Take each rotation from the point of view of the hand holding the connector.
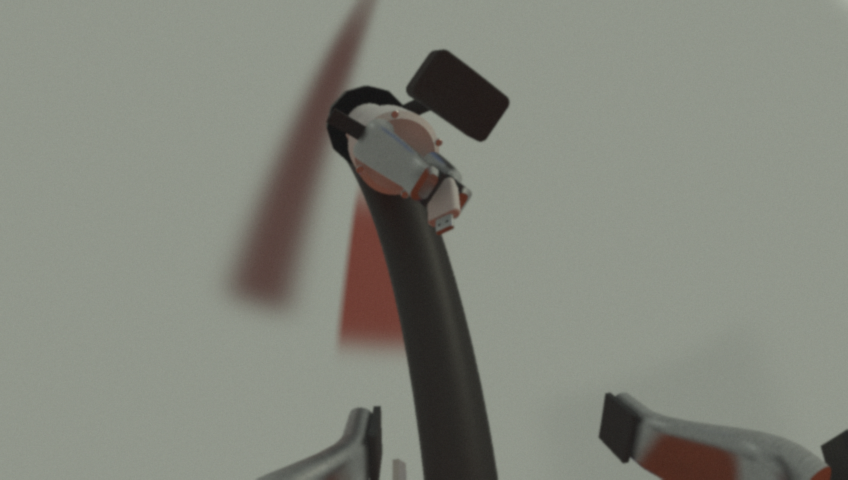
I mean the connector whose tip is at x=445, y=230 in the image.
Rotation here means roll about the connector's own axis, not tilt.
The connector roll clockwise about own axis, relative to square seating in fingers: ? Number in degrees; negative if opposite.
-18
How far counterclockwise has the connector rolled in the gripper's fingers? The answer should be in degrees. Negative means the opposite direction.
18
